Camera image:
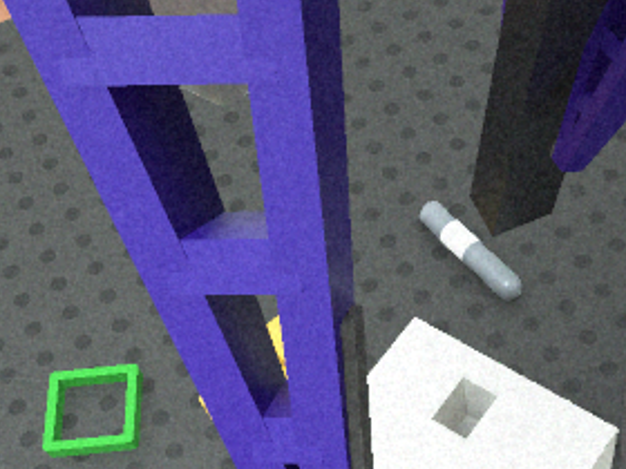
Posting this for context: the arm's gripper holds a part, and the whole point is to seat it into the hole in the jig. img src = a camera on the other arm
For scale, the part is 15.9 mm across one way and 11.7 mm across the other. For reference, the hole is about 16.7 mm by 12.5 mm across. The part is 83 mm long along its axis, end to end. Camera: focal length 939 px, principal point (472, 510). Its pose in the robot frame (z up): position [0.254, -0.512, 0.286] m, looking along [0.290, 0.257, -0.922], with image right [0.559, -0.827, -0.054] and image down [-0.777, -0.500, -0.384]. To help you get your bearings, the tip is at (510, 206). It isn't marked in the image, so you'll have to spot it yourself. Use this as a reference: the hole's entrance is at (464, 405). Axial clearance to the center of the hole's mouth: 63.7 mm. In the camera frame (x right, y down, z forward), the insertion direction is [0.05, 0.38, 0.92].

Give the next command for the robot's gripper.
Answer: Tilt the part's top 9° left and 8° to the far side, pivoting on its tip. Twist it 28° counterclockwise, as seen from its top. Shift the part 15.7 mm left and 16.7 mm to the near side. Then guide it straight in.
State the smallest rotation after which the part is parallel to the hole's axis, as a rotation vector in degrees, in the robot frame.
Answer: [-12, 0, 0]
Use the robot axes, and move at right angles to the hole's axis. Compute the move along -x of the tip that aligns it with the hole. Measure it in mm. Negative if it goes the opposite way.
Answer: 22.8
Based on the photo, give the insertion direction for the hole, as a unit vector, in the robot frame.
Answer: [0.00, 0.00, -1.00]
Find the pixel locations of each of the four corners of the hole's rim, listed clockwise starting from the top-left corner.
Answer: (462, 374), (498, 394), (465, 437), (430, 416)
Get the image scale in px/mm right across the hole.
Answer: 3.4
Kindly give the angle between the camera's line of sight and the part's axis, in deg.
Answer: 35°
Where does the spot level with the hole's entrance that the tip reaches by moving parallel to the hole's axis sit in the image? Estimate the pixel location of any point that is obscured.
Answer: (514, 352)
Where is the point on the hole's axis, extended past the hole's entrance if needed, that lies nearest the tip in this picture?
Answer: (447, 269)
